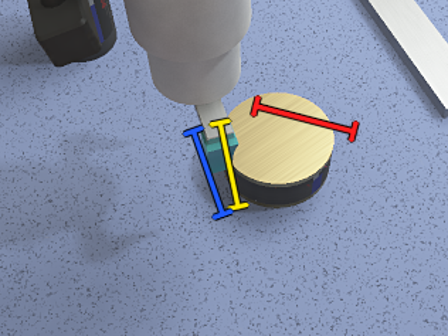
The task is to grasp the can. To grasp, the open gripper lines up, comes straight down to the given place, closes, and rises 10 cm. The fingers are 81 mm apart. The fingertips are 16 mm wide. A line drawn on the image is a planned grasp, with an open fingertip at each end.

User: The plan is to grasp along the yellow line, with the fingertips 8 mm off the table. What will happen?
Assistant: A finger catches its edge, and pushes it aside.
